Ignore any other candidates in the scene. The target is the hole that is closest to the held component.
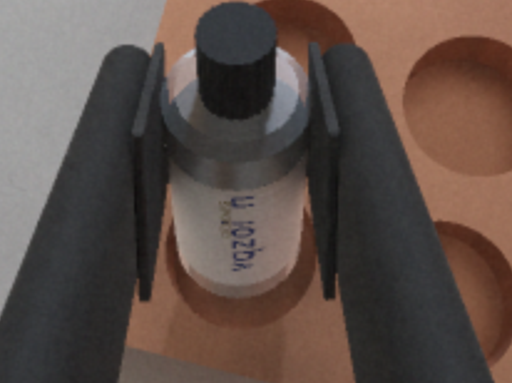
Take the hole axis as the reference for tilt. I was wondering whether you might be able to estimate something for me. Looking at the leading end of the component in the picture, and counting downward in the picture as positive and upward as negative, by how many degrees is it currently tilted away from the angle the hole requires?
+19°
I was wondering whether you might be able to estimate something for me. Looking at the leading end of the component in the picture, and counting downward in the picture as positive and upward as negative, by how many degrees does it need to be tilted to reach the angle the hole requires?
-19°
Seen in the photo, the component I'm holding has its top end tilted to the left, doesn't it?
No
